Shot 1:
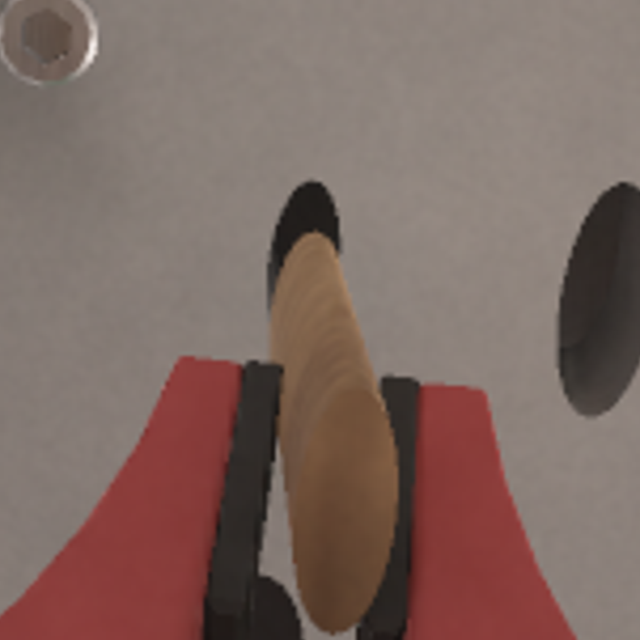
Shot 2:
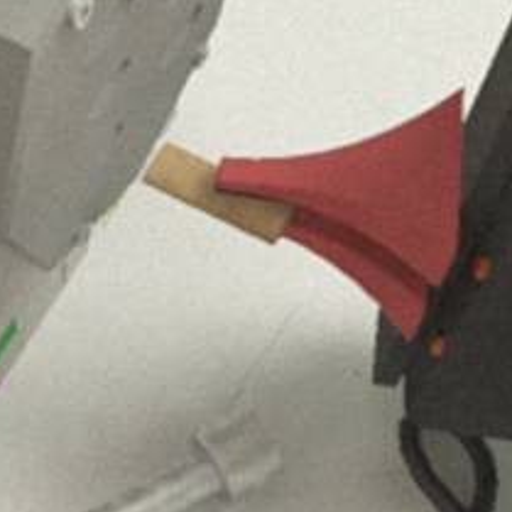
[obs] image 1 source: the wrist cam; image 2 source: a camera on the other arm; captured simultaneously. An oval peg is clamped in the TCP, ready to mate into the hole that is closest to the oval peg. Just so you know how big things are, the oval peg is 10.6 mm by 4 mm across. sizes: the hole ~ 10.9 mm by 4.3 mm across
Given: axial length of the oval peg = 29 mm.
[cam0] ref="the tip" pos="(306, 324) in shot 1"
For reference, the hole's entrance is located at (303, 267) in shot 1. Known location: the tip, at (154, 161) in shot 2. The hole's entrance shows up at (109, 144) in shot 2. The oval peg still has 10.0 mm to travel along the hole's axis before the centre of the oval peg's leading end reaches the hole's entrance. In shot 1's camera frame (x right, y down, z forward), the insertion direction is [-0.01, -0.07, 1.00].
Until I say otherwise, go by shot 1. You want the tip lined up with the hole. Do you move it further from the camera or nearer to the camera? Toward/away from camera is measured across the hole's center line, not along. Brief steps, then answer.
Shot 1: tip at (306, 324), hole at (303, 267)
Shot 2: tip at (154, 161), hole at (109, 144)
Let g be the gap along the axis, d the offset away from shot 1's camera, and s the offset to the right in shot 1
s ≈ 0.4 mm
In shot 1 it looks 3.2 mm out along the axis: 0.26 g + 0.97 d - 0.01 s = 3.2
In shot 2 it looks 9.6 mm out along the axis: 0.96 g + 0.12 d - 0.24 s = 9.6
Solving: g = 10.0 mm, d = 0.6 mm
=> nearer

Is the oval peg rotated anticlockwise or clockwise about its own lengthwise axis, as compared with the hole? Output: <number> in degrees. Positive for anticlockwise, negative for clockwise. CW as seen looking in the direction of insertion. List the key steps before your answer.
Across its tip, its midline runs from (270, 321) to (342, 327)
Matched to the hole, that would run from (270, 320) to (342, 328)
So it's rolled about 2° anticlockwise
=> 2

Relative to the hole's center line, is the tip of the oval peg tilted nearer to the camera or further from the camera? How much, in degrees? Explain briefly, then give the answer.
Tip at (306, 324)
20 mm back along its center line: (329, 439)
If it were straight, that would be at (299, 453)
The difference has a component of 14.7 px nearer to the camera
At about 20.82 px/mm, that's 14.7 / 20.82 = 0.7 mm
Its back end leans asin(0.7 / 20) = 2° that way, so its tip points further from the camera
=> 2 degrees further
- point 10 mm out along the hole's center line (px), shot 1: (300, 313)
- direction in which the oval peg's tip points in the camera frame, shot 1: [-0.08, -0.04, 1.00]
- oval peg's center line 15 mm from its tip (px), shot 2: (221, 193)
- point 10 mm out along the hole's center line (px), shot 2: (153, 165)
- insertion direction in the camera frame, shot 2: [-0.87, -0.44, 0.20]
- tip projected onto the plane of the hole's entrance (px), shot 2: (110, 140)
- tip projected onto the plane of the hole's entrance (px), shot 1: (309, 277)
